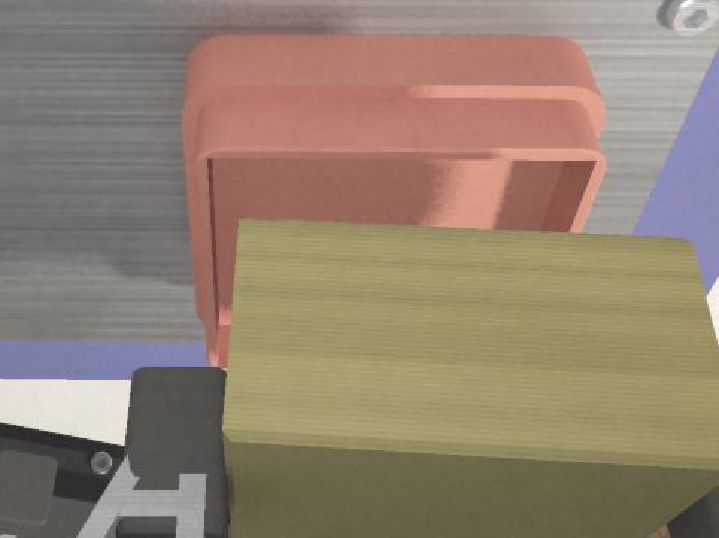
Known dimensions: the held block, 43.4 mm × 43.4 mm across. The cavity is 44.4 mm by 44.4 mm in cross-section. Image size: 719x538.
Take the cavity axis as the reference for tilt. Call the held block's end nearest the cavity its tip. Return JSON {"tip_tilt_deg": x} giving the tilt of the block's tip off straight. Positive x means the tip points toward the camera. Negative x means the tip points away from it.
{"tip_tilt_deg": 7.8}
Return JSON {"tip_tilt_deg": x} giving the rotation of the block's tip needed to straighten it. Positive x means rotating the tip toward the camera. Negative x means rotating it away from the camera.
{"tip_tilt_deg": -7.8}
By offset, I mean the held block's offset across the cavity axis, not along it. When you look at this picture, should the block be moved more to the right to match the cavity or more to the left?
left
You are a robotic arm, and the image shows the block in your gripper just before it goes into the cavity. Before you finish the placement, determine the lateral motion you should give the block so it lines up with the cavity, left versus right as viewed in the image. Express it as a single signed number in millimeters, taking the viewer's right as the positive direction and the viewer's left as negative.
-5.0 mm
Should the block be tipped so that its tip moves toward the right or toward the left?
Its tip should move toward the left.
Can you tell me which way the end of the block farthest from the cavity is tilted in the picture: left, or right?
Left
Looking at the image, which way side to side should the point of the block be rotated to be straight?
Left
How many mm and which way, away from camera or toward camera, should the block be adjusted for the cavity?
6.7 mm away from the camera.
